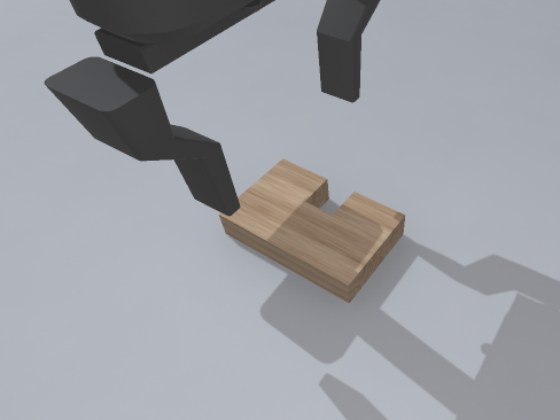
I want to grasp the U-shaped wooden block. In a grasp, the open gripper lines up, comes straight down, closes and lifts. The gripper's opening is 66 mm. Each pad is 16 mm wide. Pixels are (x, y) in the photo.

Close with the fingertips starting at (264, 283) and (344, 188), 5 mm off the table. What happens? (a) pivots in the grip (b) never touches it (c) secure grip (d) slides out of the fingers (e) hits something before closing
c
